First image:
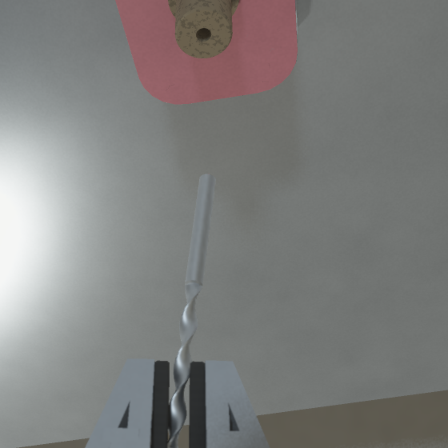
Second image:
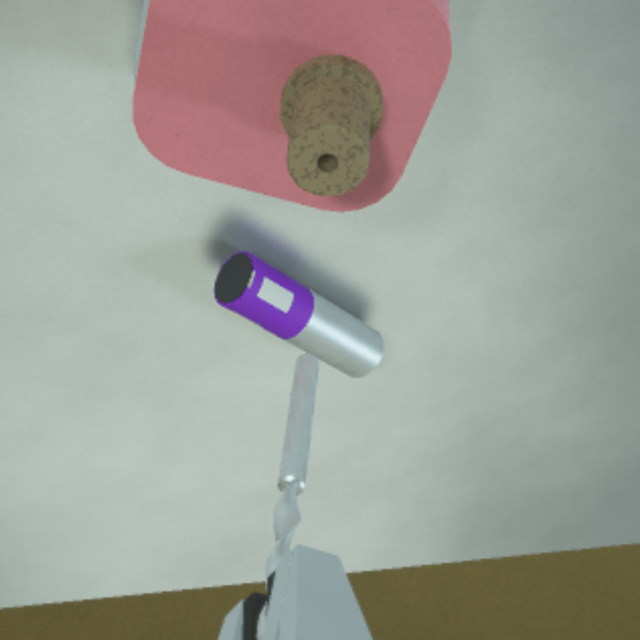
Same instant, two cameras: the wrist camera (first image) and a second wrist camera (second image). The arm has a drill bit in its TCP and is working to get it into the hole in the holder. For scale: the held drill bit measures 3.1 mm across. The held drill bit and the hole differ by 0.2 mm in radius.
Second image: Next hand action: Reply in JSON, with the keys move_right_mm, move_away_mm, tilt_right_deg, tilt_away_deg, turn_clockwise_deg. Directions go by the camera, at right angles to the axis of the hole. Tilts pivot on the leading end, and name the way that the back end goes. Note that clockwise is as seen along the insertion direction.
{"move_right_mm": 0.9, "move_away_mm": -0.4, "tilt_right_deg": 2, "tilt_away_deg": 8, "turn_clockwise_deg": 0}
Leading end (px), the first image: (207, 178)
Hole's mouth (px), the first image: (203, 34)
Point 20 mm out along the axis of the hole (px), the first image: (203, 94)
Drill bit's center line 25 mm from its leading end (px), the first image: (192, 293)
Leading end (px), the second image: (307, 361)
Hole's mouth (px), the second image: (327, 163)
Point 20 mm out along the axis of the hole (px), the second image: (322, 246)
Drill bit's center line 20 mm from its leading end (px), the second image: (293, 466)
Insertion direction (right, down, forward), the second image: [0.09, -0.80, 0.60]
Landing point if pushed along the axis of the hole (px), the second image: (321, 165)
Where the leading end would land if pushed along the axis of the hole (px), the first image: (206, 37)

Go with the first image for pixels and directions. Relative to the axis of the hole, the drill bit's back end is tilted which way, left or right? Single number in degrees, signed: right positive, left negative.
-6
